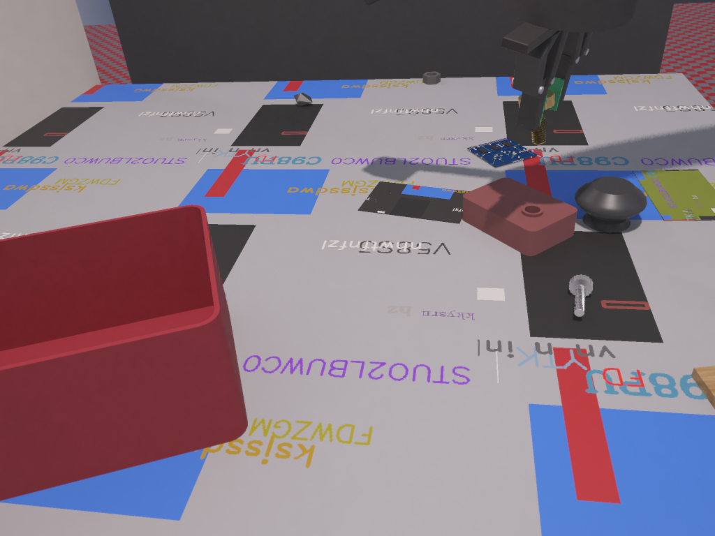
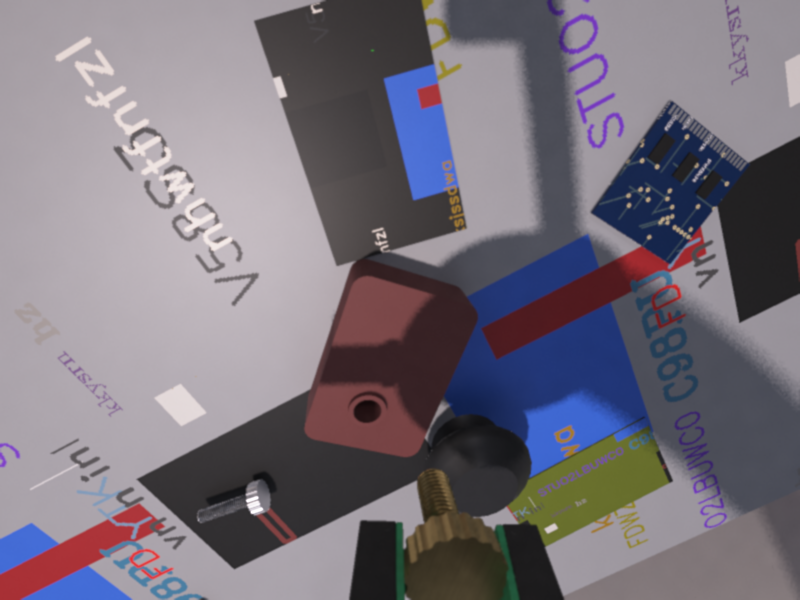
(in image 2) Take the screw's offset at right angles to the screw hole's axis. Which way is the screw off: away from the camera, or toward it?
toward

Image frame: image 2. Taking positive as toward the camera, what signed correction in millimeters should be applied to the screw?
-4 mm

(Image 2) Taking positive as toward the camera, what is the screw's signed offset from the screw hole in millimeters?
+4 mm

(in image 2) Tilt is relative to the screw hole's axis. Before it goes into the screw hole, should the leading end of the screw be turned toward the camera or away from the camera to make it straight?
toward

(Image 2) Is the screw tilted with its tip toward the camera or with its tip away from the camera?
It's tilted 9° with its tip away from the camera.

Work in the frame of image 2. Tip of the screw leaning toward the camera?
No

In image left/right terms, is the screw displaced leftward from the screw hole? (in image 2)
No

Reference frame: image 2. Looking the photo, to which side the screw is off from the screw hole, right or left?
Right
